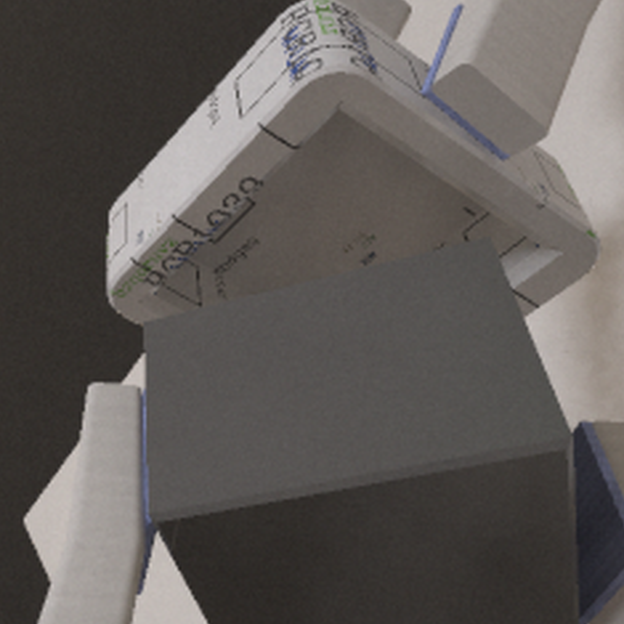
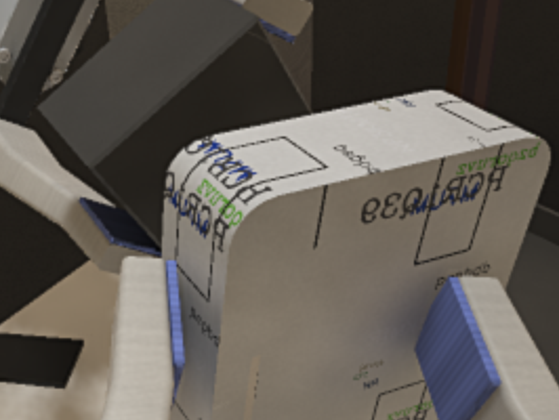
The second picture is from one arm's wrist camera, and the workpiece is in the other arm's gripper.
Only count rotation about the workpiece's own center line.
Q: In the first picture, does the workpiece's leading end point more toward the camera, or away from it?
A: Away
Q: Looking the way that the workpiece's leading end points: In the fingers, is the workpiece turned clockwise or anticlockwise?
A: Anticlockwise
